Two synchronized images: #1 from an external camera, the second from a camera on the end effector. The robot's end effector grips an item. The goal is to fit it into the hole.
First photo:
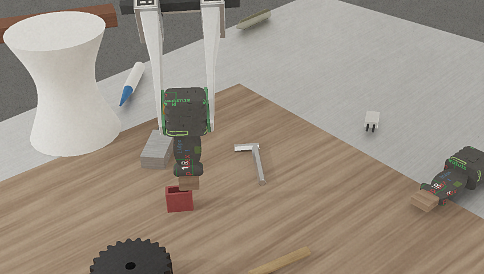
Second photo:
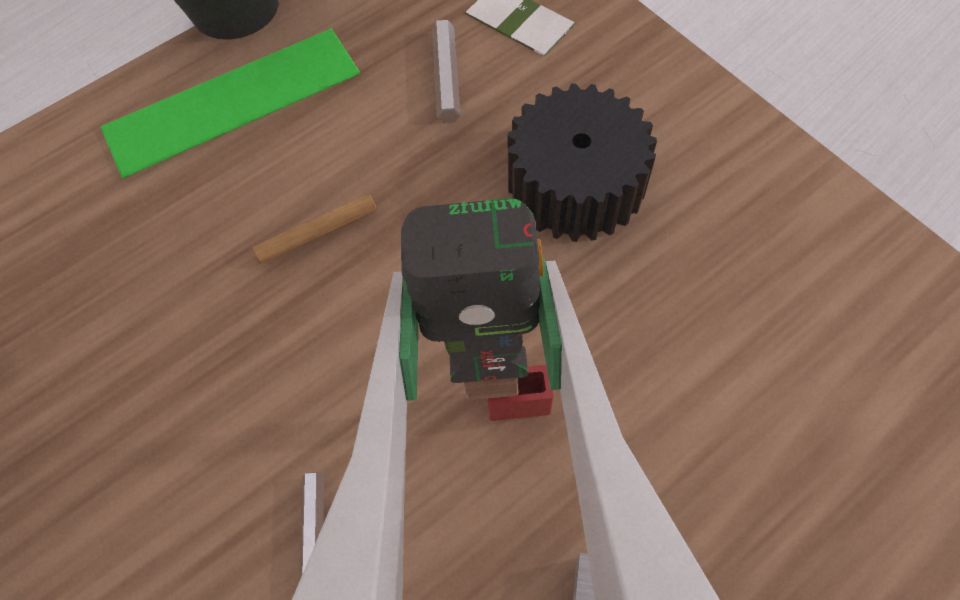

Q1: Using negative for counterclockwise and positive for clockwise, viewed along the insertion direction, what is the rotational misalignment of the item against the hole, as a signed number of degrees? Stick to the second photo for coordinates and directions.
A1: +2°
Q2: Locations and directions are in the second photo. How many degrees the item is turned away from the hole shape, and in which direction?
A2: 2° clockwise
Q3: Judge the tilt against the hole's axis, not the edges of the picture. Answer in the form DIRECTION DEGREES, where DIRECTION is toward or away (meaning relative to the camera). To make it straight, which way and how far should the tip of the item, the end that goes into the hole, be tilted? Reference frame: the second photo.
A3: away 3
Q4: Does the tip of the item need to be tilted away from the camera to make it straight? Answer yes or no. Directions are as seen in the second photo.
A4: yes
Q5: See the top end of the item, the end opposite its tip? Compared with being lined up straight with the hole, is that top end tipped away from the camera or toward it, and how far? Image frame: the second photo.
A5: Away from the camera, 3 degrees.
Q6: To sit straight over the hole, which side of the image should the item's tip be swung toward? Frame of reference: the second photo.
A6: Left
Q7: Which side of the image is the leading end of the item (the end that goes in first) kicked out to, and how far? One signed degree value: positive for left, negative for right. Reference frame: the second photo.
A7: -2°
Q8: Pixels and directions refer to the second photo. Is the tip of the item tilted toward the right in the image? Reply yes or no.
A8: yes
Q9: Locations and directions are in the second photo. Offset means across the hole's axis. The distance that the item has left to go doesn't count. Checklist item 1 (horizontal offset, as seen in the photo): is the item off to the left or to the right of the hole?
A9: Left
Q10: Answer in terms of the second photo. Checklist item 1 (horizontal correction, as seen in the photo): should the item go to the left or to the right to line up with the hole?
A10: Right
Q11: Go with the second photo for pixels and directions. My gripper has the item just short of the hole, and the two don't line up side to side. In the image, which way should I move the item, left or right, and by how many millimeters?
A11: Right, 7.5 mm
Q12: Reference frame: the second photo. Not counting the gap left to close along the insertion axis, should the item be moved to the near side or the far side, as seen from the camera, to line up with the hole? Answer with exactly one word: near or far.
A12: far
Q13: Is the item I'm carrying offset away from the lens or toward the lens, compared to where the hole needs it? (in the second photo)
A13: It's offset toward the lens.
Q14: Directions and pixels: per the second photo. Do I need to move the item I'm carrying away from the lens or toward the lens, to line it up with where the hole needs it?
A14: I need to move it away from the lens.
